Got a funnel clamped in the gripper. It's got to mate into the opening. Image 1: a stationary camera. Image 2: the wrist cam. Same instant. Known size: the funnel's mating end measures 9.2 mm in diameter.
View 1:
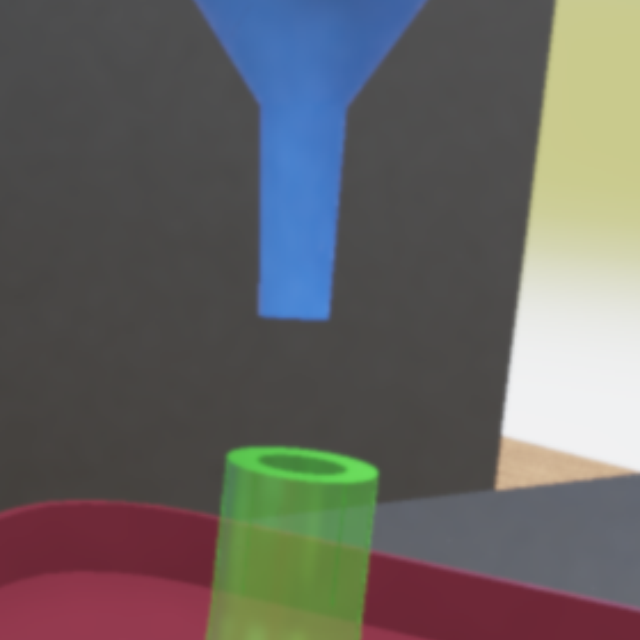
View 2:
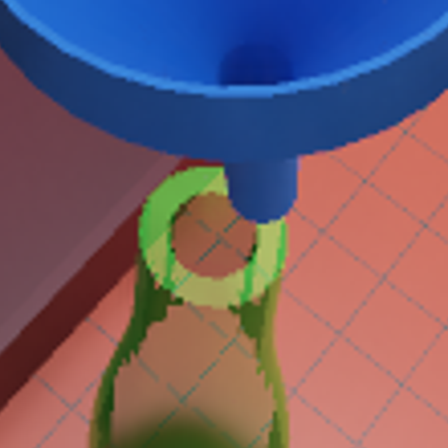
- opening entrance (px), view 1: [302, 464]
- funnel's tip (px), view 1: [293, 316]
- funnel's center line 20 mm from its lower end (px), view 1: [302, 132]
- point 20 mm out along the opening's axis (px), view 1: [321, 288]
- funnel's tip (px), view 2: [262, 190]
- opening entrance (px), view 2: [213, 234]
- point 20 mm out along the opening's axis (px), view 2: [225, 139]
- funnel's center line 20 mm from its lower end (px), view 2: [256, 91]
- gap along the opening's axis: 17.2 mm
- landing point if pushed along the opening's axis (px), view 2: [250, 270]
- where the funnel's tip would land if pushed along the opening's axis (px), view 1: [277, 470]
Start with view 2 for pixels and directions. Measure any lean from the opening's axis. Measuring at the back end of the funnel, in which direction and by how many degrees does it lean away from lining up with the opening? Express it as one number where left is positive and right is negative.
+5.9°
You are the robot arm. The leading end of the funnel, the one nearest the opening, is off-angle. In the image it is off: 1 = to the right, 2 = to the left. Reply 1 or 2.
1
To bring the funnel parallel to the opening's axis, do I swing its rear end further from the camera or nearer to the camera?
further
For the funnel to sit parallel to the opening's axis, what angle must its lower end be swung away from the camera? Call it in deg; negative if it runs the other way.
-2.7
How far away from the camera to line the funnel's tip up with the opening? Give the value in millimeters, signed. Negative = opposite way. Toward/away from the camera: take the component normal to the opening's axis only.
3.5
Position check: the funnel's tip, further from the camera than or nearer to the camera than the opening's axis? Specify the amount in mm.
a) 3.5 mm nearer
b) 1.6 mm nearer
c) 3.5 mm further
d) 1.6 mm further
a
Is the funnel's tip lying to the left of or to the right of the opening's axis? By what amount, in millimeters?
4.6 mm right
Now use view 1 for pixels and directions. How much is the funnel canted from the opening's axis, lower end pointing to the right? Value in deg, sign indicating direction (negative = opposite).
3.7
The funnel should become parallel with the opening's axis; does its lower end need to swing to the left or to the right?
left
